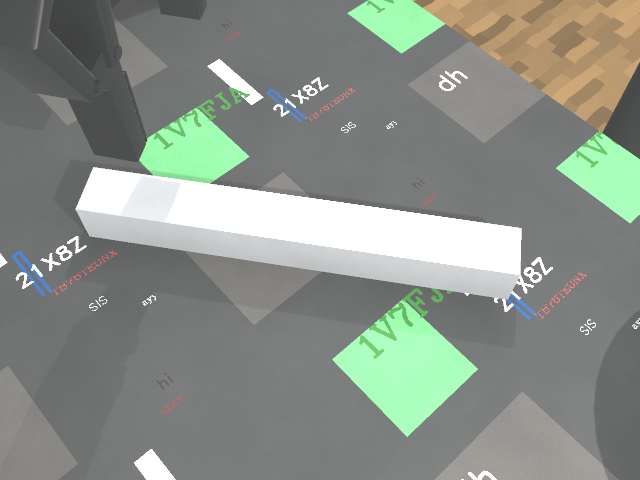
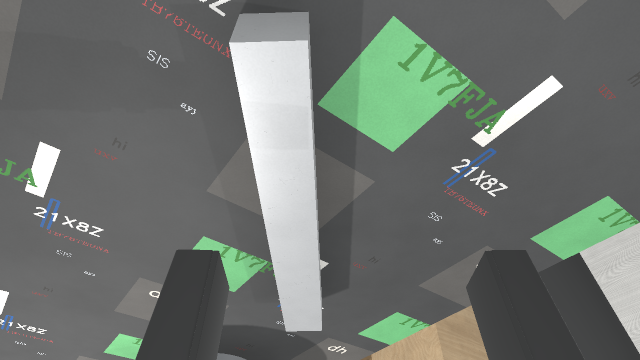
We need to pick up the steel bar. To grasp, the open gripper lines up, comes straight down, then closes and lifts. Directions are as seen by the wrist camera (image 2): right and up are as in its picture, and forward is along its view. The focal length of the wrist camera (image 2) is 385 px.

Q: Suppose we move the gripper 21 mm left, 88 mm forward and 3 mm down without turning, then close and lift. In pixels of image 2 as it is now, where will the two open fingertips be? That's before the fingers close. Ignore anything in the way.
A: (226, 235) and (360, 235)

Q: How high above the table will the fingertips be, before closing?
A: 19 mm

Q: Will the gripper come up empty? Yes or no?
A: No
